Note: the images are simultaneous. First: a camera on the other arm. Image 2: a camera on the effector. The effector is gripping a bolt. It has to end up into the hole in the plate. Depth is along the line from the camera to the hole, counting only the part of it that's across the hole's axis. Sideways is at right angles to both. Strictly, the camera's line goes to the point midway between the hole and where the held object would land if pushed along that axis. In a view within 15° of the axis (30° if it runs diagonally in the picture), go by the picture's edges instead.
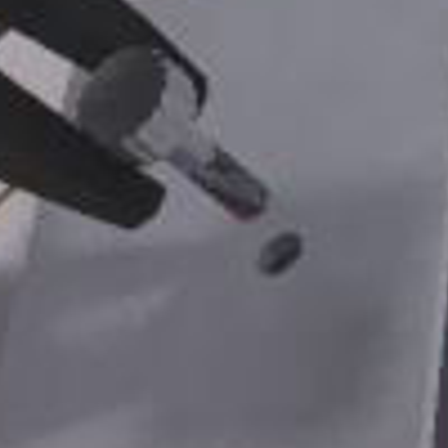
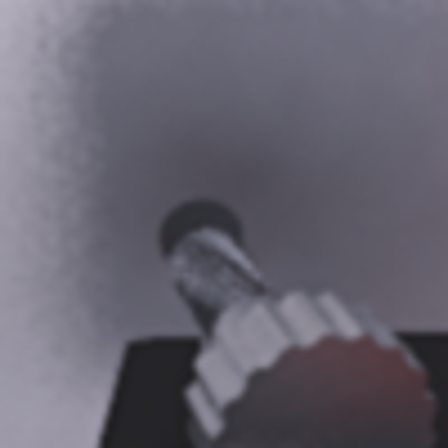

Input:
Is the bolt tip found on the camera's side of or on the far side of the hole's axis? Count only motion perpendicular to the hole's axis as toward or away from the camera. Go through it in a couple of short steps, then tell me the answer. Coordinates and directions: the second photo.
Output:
The second photo: tip at (206, 264), hole at (201, 240)
The first photo: tip at (253, 203), hole at (279, 253)
Let g be the gap along the axis, d the offset away from the second photo's camera, and s the offset to the right in the second photo
s ≈ 0.1 mm
In the second photo it looks 1.9 mm out along the axis: 0.37 g + 0.93 d = 1.9
In the first photo it looks 7.4 mm out along the axis: 0.8 g + 0.38 d - 0.47 s = 7.4
Solving: g = 10.3 mm, d = -2.0 mm
=> Camera's side

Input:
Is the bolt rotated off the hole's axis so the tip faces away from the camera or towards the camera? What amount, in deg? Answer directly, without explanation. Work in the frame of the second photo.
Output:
Towards, 2 deg

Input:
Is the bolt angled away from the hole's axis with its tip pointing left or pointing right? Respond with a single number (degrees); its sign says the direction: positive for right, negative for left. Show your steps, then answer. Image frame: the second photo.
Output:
Tip at (206, 264)
20 mm back along its center line: (285, 381)
If it were straight, that would be at (224, 383)
The difference has a component of 61.6 px right
At about 15.63 px/mm, that's 61.6 / 15.63 = 3.9 mm
Its tail end leans asin(3.9 / 20) = 11° that way, so its tip points left
=> -11
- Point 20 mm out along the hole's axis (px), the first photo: (200, 157)
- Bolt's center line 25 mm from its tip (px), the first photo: (136, 107)
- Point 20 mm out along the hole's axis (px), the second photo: (216, 343)
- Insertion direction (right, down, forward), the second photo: [-0.01, -0.40, 0.92]
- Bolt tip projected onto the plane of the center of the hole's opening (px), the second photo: (199, 218)
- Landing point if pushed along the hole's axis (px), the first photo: (292, 251)
